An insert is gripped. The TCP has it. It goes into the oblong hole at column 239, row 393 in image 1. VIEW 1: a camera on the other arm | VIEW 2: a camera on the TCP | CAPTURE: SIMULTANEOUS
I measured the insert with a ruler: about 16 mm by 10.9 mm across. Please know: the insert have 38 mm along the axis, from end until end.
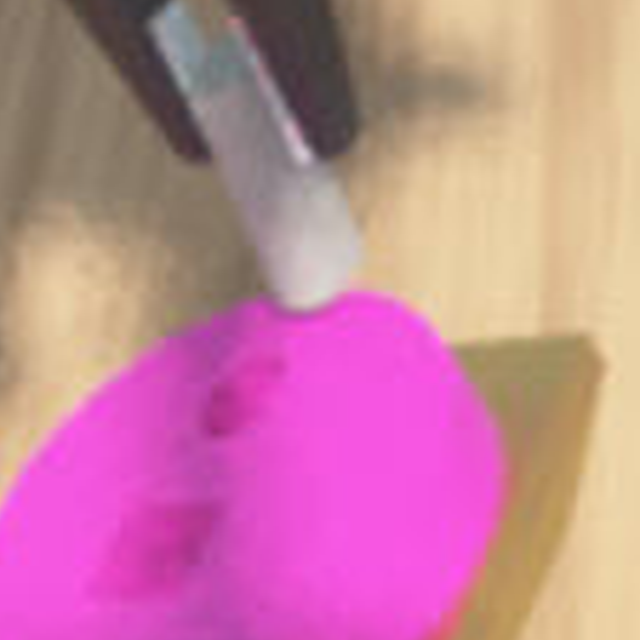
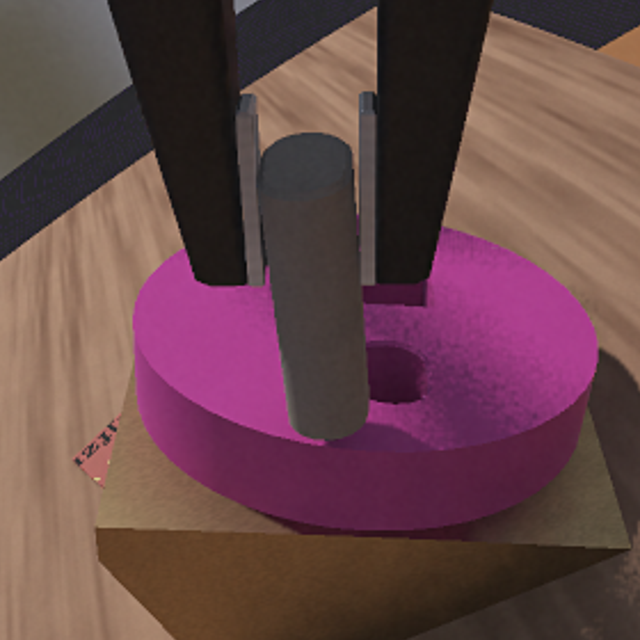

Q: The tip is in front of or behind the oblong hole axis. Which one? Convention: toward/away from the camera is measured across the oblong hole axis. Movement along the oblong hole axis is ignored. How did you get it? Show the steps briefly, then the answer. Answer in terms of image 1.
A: Image 1: tip at x=322, y=278, oblong hole at x=239, y=393
Image 2: tip at x=329, y=404, oblong hole at x=390, y=370
Let g be the gap along the axis, d the offset away from image 1's camera, and s the offset to the right in image 1
s ≈ 19.0 mm
In image 1 it looks 6.3 mm out along the axis: 0.84 g + 0.54 d - 0.02 s = 6.3
In image 2 it looks -5.6 mm out along the axis: 0.84 g - 0.32 d - 0.43 s = -5.6
Solving: g = 4.9 mm, d = 4.8 mm
=> behind
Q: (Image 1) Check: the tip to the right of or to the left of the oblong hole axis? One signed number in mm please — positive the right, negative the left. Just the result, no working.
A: 19.0
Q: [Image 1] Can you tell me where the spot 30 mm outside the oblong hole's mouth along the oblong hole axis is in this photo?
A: x=129, y=242
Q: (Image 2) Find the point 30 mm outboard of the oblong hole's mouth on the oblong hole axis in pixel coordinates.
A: x=410, y=190
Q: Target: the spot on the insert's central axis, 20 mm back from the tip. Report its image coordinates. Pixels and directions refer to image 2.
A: x=317, y=285
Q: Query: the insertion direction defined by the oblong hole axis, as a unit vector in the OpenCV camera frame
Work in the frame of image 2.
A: [-0.08, 0.71, 0.70]
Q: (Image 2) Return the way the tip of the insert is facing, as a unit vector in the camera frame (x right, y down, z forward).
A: [0.05, 0.62, 0.78]
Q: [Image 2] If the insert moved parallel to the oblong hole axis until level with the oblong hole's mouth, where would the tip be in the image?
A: x=327, y=433
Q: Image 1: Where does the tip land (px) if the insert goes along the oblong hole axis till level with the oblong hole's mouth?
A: x=338, y=302
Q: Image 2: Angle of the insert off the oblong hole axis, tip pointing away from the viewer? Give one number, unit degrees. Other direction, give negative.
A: 7
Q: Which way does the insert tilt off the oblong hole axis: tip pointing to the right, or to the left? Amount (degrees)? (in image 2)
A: 7° right
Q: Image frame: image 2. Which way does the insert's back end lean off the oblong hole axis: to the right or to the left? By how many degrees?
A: 7° left
